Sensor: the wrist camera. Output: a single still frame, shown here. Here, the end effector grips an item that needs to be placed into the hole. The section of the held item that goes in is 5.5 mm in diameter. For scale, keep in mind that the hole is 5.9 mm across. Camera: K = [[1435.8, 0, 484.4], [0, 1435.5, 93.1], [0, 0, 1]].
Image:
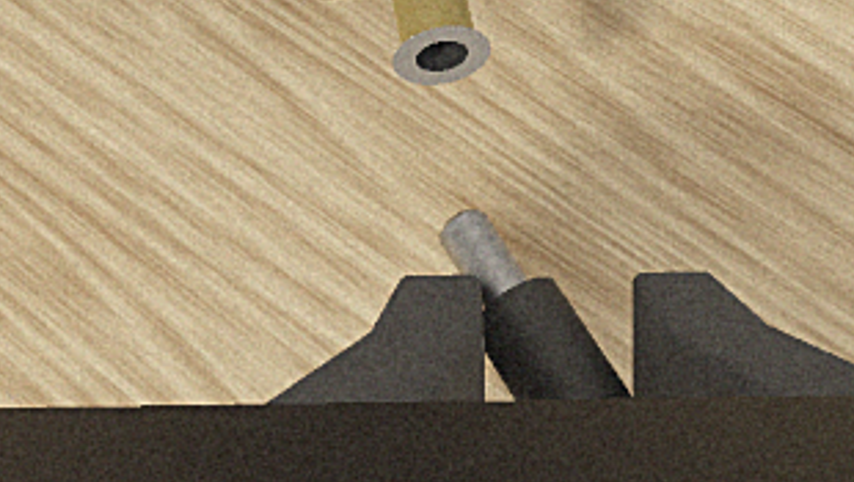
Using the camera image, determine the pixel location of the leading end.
[458, 221]
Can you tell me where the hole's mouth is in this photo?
[441, 56]
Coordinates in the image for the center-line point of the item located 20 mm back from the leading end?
[562, 382]
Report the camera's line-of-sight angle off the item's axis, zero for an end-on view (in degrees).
65.1°
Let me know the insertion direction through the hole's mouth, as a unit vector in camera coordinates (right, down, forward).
[-0.19, -0.82, 0.53]
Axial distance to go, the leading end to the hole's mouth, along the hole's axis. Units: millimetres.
20.6 mm
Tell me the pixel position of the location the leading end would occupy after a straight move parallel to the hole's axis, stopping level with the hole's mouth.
[424, 57]
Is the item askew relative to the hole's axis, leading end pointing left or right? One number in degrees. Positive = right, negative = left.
-19.2
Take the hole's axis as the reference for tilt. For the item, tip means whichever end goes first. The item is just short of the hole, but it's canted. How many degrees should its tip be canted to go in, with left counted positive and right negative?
-19.2°
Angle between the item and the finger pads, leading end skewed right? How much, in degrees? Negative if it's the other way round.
-29.1
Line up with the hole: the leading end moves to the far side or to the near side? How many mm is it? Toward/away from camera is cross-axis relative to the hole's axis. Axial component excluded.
far side, 0.5 mm
